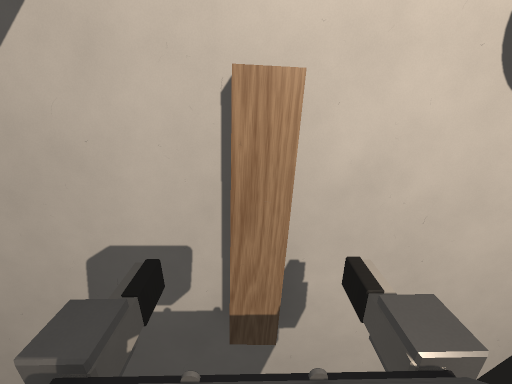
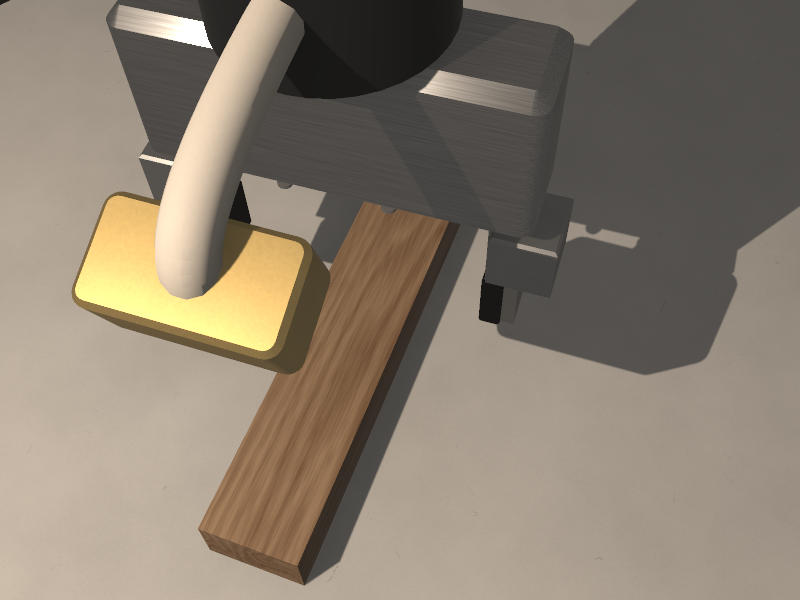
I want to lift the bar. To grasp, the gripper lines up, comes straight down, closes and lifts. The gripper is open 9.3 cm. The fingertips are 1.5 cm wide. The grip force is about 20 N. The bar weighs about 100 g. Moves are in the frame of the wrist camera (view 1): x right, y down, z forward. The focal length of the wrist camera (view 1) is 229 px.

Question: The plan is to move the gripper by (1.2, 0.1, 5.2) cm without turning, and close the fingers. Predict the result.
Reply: It's held firmly, and lifts cleanly.
